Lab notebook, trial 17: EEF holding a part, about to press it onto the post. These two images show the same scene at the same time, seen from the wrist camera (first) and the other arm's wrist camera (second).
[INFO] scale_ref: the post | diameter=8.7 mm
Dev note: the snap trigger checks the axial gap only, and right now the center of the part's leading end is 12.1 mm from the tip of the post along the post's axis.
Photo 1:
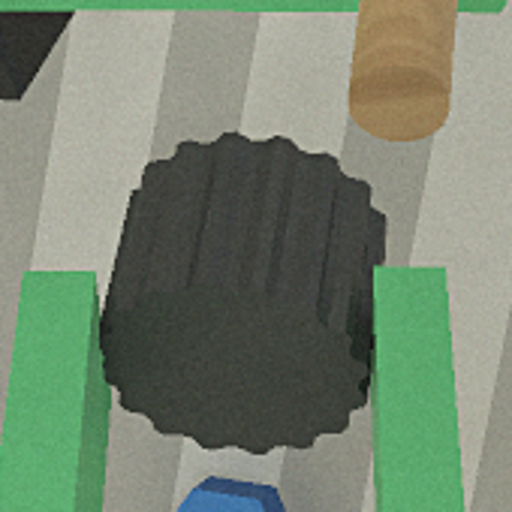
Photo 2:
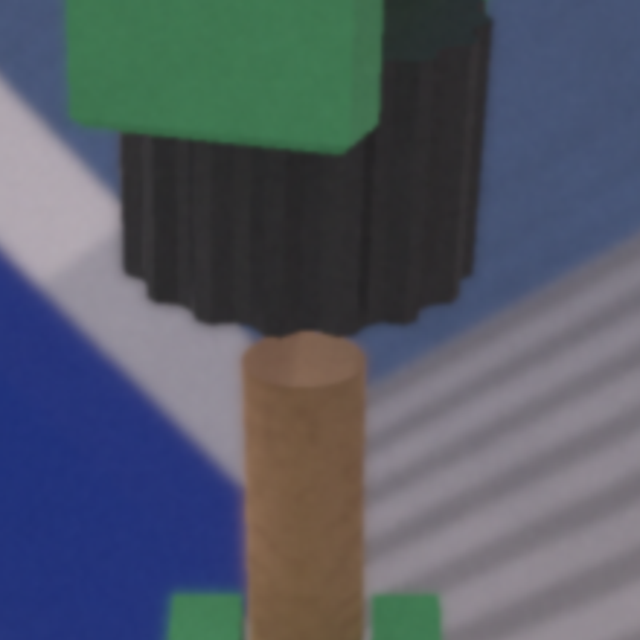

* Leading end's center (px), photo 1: [258, 223]
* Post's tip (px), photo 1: [398, 104]
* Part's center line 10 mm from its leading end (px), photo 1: [241, 317]
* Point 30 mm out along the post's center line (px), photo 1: [372, 375]
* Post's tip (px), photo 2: [303, 358]
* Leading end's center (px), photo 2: [298, 258]
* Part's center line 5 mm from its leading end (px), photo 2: [300, 181]
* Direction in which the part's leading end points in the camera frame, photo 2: [-0.05, 0.84, 0.55]
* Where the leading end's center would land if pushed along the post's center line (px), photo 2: [300, 434]
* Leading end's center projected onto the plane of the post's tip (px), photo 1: [274, 124]

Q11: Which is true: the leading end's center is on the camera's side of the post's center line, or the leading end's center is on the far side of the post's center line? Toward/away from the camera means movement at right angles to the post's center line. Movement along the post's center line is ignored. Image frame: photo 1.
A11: Far side

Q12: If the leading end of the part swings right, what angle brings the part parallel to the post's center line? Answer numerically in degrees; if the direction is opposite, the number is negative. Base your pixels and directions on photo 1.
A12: -1

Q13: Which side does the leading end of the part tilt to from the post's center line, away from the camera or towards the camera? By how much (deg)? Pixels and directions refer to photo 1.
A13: 3 deg towards

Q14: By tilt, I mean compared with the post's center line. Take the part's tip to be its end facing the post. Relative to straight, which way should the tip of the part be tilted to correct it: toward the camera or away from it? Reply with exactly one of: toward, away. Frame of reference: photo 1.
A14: away

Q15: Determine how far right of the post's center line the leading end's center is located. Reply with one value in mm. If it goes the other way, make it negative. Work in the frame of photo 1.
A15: -10

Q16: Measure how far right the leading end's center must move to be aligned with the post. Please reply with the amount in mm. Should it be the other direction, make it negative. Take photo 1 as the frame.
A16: 10

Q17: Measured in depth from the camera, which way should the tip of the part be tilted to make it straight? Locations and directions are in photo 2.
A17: Toward the camera

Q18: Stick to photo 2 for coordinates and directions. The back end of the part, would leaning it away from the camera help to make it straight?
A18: Yes
